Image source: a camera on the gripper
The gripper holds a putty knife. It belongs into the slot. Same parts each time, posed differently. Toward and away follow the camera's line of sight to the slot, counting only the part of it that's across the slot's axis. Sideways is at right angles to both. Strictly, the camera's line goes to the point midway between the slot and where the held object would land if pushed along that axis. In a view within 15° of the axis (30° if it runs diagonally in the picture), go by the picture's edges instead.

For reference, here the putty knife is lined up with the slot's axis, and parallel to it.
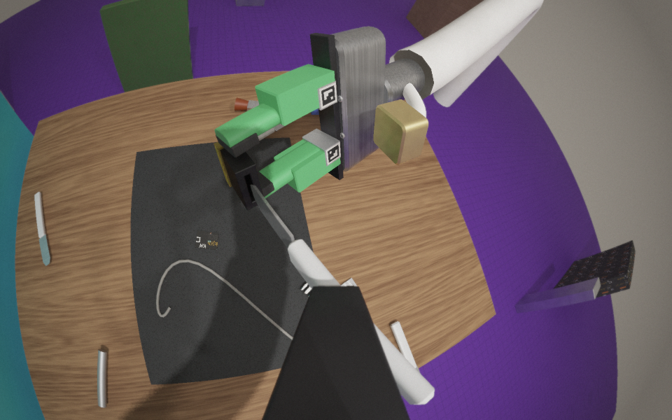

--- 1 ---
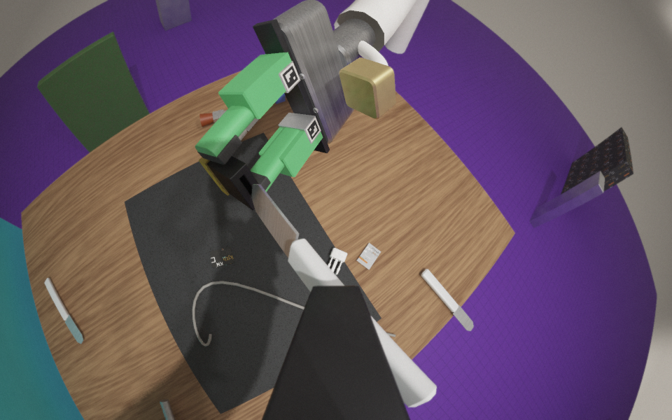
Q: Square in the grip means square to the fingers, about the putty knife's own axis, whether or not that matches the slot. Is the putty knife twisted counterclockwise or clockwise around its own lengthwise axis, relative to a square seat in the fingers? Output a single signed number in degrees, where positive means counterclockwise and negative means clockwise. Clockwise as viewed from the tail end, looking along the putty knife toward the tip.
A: -18

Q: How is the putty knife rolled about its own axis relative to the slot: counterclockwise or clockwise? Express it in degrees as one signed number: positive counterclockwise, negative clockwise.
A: -31

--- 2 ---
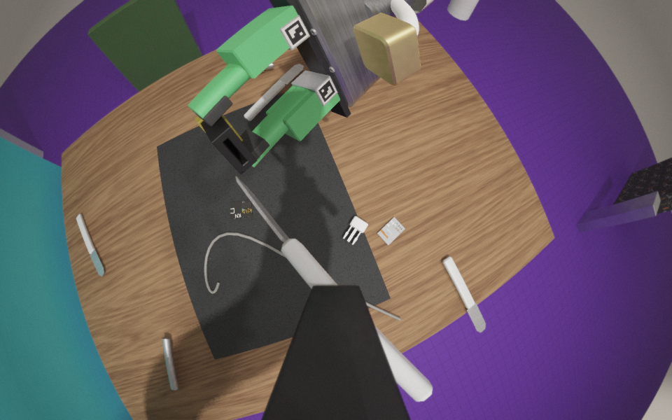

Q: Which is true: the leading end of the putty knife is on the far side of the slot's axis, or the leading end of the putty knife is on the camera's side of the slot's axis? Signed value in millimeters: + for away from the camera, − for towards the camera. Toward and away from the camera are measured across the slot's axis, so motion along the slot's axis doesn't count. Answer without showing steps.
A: 8.9

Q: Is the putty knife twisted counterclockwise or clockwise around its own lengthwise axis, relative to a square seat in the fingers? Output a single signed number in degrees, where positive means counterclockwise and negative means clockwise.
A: 21

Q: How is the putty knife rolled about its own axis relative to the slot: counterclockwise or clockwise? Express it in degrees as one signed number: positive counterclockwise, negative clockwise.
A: 0

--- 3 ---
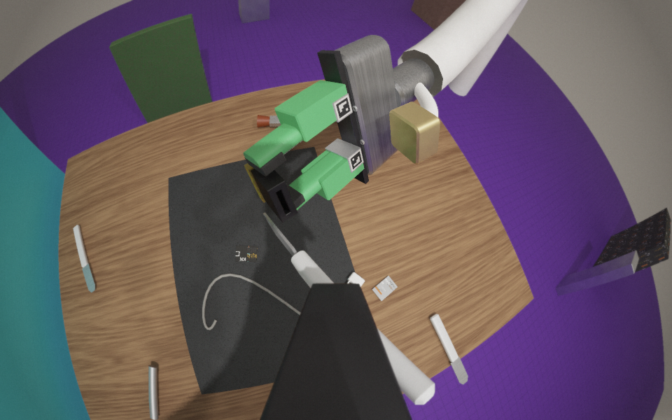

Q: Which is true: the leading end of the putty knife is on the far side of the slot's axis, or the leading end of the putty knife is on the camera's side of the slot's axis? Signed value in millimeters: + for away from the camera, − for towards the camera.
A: 0.2

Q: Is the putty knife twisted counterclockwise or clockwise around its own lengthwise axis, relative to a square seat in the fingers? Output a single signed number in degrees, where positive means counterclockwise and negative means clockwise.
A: 9

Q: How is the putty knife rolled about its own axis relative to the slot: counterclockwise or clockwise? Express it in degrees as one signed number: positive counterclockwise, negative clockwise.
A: 1

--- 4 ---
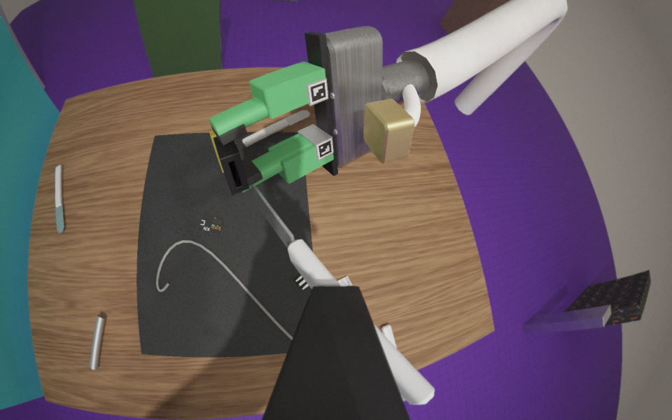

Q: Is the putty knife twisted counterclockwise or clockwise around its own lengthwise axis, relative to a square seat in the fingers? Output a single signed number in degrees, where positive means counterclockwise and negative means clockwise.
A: 0

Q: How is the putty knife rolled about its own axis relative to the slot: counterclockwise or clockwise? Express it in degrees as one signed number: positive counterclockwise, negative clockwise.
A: 0

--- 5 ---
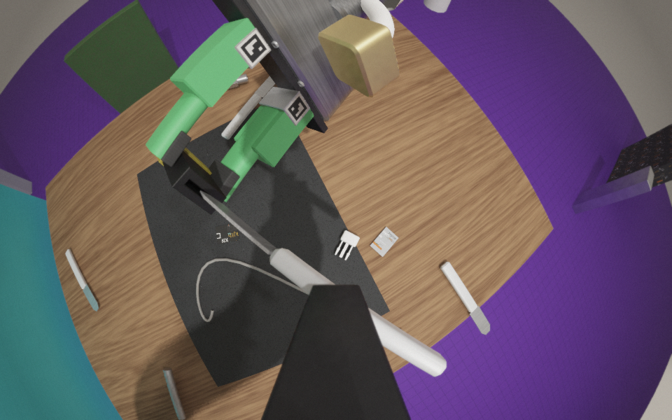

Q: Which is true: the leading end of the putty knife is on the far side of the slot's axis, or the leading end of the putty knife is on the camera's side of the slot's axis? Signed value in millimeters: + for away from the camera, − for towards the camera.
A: 0.3

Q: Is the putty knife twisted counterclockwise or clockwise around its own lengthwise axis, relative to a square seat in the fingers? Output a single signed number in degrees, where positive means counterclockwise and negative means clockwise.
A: 28

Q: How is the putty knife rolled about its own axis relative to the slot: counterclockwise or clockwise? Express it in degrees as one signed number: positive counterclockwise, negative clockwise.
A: 4

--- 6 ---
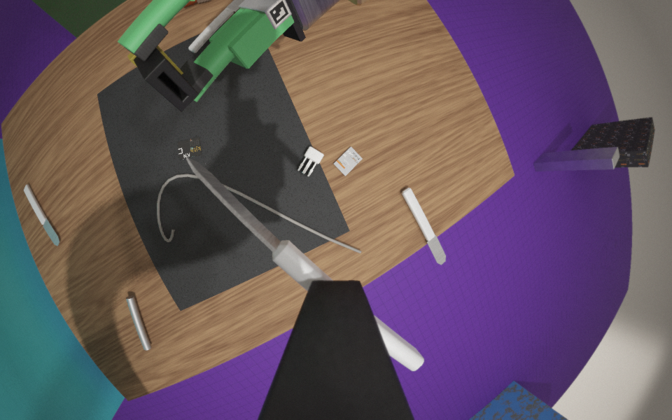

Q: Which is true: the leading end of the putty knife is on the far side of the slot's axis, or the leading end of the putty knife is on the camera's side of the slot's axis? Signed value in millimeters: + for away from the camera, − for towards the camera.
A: 8.9

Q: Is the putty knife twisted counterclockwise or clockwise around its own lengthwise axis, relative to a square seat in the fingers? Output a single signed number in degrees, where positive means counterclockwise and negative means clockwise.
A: 32

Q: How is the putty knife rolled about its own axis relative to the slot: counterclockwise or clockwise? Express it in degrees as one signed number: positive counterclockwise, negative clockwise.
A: 0

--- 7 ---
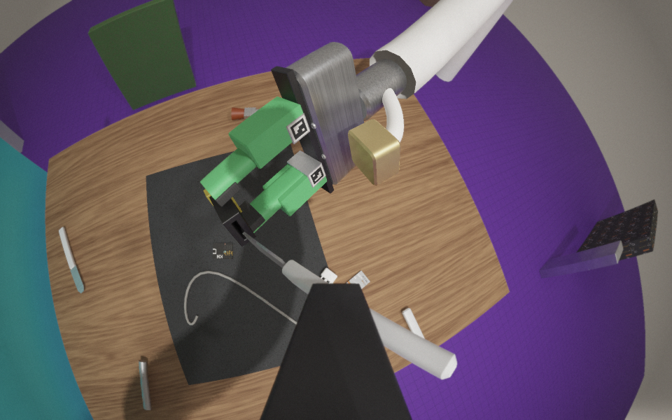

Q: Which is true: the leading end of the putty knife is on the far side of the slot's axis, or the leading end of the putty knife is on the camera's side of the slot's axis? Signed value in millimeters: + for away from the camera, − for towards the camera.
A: -4.1

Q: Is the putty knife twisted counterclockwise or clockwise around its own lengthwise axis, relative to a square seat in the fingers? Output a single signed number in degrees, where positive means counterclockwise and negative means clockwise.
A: 13

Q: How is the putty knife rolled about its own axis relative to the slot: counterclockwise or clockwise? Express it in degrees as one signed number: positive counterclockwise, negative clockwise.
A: 5
